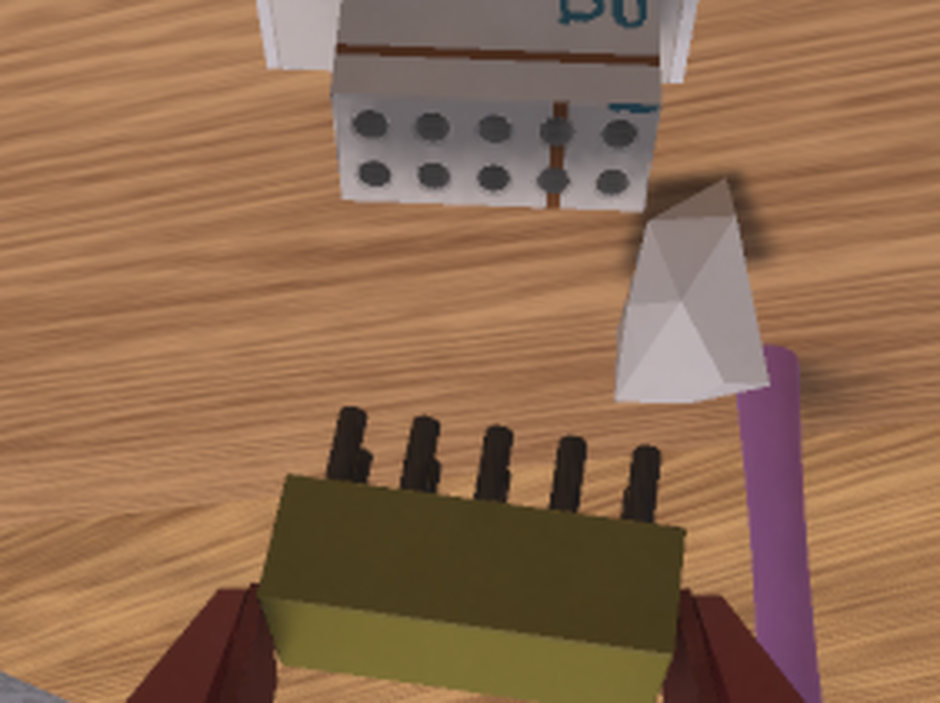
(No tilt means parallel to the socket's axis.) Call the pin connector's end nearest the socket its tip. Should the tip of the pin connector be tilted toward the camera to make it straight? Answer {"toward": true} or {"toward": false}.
{"toward": false}
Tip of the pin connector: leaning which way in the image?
Right
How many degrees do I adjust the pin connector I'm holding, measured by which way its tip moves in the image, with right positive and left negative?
-6°
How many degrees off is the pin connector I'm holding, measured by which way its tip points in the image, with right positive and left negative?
6°
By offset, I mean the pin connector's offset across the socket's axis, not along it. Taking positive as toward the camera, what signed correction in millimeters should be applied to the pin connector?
-4.9 mm
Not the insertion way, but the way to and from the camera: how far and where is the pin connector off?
4.9 mm too close to the camera
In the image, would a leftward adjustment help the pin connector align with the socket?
Yes
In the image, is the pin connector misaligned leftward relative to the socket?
No
